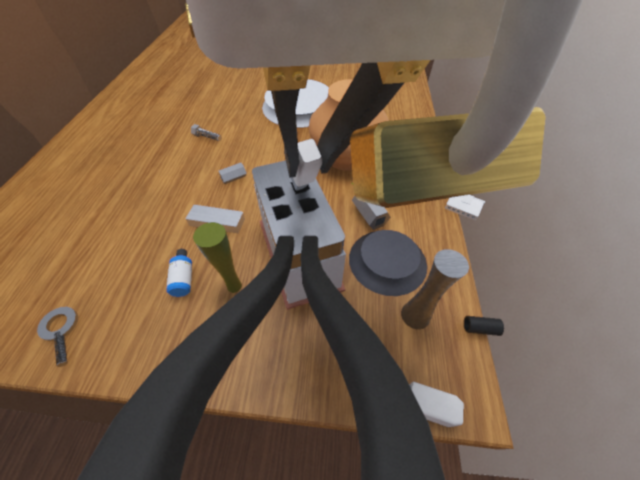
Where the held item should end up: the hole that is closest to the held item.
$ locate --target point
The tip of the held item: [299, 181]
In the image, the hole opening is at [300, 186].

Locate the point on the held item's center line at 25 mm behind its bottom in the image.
[302, 169]
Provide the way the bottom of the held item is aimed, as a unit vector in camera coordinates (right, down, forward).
[-0.18, 0.19, 0.97]
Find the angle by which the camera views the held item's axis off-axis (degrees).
24
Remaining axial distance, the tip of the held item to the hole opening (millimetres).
4 mm
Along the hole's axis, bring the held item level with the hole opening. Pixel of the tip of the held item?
[299, 184]
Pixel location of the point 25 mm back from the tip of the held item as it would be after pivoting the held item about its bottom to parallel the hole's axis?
[298, 159]
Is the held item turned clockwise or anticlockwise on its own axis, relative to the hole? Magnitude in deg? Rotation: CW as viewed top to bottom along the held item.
6° anticlockwise
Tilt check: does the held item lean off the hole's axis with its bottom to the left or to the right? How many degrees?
9° left
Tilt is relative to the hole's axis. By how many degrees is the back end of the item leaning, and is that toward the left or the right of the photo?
9°, toward the right.
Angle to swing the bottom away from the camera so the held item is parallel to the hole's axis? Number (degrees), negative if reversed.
-26
